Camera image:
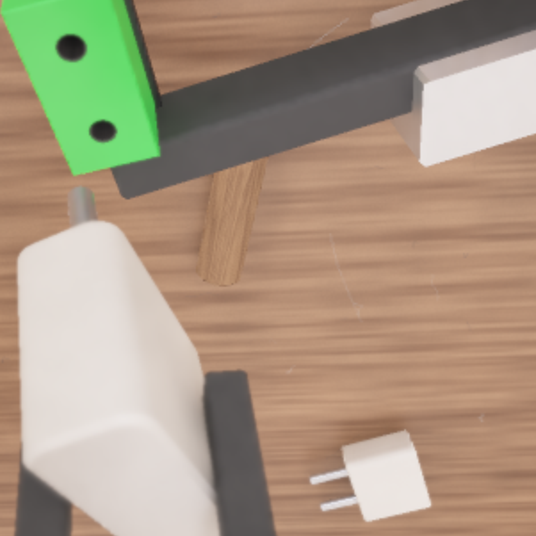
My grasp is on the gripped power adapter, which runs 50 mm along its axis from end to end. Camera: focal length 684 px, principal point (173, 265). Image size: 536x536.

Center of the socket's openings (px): (88, 92)
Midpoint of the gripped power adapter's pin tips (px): (104, 231)
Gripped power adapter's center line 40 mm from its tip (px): (136, 434)
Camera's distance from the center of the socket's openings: 13.5 cm
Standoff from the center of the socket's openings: 2.75 cm
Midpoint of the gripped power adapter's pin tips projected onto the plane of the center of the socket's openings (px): (102, 135)
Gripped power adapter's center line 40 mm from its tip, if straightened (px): (108, 439)
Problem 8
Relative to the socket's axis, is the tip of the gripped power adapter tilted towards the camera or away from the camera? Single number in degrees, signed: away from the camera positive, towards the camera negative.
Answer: +1
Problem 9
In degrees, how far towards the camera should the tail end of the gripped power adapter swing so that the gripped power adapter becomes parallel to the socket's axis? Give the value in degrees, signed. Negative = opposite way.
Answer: -1
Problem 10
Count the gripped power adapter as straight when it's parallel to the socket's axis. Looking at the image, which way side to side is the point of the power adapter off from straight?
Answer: Left
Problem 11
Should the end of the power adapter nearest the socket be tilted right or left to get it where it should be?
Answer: right
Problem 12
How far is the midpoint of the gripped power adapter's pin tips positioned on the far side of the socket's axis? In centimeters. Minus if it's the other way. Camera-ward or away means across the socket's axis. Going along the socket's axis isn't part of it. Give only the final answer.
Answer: +1.01
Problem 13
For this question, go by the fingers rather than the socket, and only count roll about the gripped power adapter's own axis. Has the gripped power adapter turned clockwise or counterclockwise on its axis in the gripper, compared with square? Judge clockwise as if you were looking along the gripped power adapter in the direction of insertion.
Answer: Counterclockwise
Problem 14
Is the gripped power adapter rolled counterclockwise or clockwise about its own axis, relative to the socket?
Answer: Counterclockwise
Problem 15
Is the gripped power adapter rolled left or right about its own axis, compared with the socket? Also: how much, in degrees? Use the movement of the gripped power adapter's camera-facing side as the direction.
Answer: Left, 7°
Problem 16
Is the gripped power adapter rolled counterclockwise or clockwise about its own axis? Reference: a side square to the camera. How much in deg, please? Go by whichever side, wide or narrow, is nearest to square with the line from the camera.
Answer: Counterclockwise, 18°
